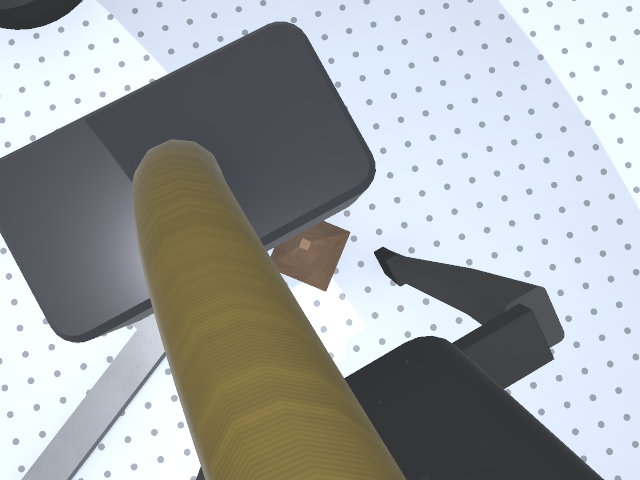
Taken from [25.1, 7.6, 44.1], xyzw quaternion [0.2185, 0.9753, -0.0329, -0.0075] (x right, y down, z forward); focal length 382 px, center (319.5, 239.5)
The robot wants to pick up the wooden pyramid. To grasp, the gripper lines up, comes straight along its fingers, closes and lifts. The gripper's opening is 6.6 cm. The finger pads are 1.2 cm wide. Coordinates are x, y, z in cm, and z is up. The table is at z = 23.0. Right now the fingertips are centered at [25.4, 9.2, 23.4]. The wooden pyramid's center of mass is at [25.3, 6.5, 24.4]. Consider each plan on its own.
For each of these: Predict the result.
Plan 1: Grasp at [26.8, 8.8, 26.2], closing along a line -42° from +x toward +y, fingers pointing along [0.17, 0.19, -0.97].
The fingers miss it, and close on air.
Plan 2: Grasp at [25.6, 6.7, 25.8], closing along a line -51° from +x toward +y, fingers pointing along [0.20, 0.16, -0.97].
It's held firmly, and lifts cleanly.
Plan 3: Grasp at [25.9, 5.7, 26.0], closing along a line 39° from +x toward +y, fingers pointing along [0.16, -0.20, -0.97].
It's held firmly, and lifts cleanly.
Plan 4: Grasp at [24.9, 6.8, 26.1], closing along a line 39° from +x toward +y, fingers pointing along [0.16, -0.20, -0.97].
It's held firmly, and lifts cleanly.
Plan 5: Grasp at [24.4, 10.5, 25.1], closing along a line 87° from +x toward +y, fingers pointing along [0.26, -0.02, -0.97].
A finger hits the wooden pyramid on the way in.
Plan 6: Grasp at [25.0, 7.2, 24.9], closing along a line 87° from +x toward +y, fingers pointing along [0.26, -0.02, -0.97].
It's held firmly, and lifts cleanly.
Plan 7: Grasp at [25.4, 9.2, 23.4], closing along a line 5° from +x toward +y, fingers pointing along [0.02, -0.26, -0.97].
It slips out as the fingers close.
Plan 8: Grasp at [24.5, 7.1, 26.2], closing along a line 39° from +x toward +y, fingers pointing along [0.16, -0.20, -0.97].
It's held firmly, and lifts cleanly.
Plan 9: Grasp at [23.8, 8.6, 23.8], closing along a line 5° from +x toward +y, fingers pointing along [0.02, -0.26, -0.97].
It slips out as the fingers close.
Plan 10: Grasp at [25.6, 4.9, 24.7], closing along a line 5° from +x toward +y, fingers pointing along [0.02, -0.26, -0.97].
It slips out as the fingers close.
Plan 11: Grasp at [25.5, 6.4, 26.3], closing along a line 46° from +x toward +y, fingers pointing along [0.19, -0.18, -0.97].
It's held firmly, and lifts cleanly.
